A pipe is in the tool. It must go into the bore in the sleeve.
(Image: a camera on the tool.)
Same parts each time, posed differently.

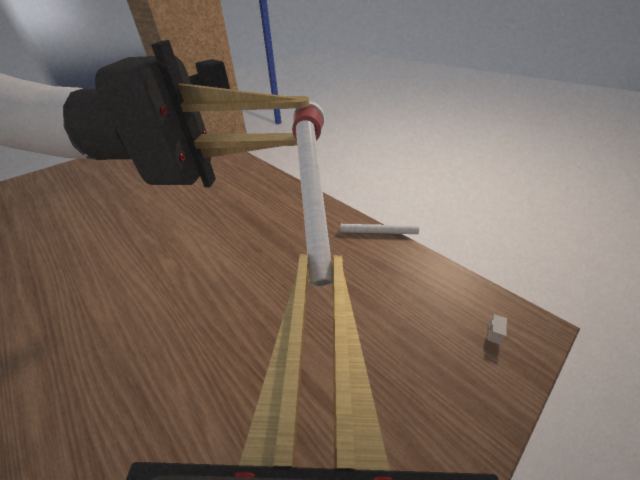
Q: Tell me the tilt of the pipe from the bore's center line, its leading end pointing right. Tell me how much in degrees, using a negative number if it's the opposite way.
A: -13
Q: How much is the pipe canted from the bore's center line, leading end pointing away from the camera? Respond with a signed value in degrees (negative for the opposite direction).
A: -20
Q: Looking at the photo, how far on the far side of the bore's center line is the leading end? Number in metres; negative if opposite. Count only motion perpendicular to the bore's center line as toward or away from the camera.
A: -0.004
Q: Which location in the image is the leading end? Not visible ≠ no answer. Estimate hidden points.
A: [305, 127]
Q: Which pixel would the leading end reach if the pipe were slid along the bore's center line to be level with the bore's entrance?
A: [305, 124]
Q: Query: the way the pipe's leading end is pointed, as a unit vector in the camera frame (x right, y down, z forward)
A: [-0.10, -0.90, 0.43]

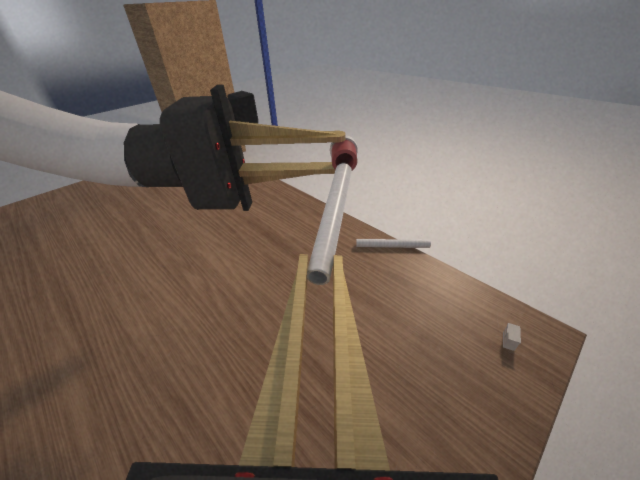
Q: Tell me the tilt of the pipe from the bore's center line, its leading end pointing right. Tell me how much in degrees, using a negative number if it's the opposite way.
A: 9
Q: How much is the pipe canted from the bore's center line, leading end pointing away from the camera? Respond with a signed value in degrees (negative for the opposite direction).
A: 0
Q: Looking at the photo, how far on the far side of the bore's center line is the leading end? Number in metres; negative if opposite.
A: 0.003
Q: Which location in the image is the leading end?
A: [343, 170]
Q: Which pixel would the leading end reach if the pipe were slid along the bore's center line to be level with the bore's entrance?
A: [343, 165]
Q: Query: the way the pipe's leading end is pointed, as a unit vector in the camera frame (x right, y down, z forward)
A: [0.18, -0.66, 0.73]

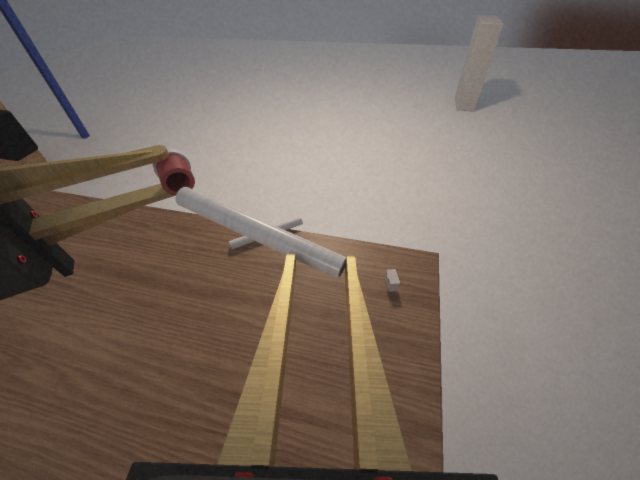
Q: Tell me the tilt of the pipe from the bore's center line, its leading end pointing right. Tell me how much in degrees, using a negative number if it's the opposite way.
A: -33
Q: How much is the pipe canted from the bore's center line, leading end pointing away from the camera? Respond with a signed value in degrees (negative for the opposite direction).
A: -5
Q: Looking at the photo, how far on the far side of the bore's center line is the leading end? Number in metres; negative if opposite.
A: 0.002
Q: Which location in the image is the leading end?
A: [183, 196]
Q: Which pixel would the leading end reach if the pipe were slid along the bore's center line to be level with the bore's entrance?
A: [179, 184]
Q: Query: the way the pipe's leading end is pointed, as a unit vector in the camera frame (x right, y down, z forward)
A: [-0.89, -0.39, 0.26]

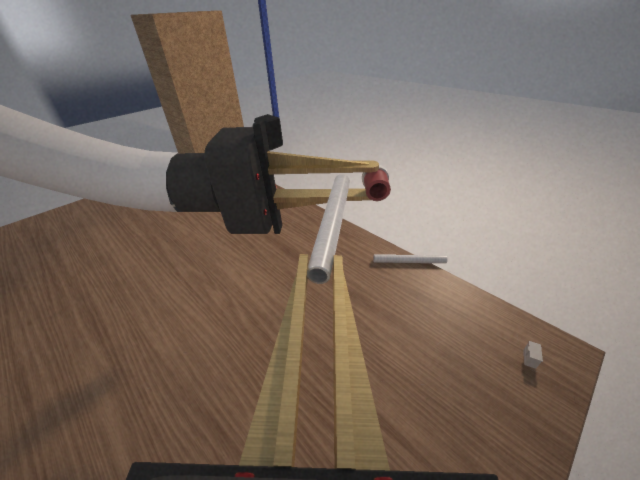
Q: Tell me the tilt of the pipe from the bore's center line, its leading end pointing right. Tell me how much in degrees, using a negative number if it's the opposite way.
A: 7
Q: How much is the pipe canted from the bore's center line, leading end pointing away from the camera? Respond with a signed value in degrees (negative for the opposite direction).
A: 5
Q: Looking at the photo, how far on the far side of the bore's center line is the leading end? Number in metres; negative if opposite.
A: -0.016
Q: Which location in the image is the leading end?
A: [342, 181]
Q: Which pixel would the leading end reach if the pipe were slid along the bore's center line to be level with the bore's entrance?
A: [342, 179]
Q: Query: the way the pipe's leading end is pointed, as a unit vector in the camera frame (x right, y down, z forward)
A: [0.17, -0.59, 0.79]
